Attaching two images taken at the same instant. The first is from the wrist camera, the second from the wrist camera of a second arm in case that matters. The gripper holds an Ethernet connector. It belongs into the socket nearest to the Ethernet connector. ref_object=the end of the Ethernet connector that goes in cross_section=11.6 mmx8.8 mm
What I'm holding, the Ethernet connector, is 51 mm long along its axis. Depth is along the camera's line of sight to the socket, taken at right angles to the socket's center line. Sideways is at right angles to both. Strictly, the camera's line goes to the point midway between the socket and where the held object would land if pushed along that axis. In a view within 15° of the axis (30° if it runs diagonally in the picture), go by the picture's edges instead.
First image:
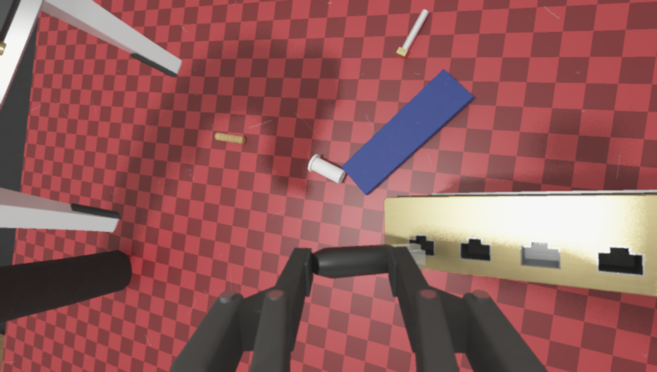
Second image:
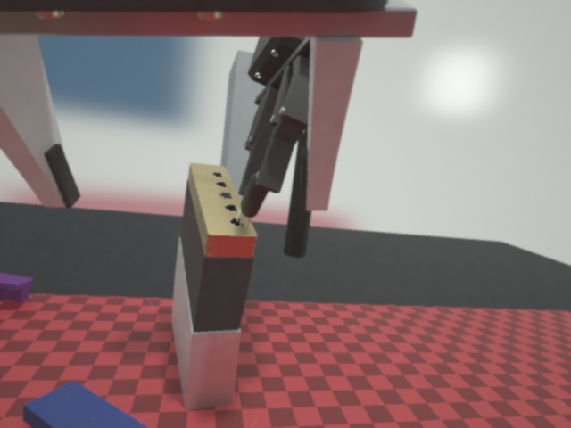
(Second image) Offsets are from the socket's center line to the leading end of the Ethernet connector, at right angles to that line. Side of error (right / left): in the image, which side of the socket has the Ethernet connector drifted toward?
Right

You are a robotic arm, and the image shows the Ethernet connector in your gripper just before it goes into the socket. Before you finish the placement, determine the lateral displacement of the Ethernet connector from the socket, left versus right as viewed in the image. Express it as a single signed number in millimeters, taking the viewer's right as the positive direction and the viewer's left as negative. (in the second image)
+4 mm

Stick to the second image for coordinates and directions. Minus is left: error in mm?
4 mm

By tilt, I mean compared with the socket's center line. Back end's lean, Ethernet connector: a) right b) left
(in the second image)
a

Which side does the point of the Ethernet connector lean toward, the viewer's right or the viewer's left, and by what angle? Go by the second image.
The viewer's left, 8°

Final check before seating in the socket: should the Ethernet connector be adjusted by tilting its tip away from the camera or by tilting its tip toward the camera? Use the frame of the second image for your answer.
It should be adjusted by tilting its tip 32° toward the camera.

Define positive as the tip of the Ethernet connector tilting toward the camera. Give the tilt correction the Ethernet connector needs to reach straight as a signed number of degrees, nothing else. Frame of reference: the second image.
32
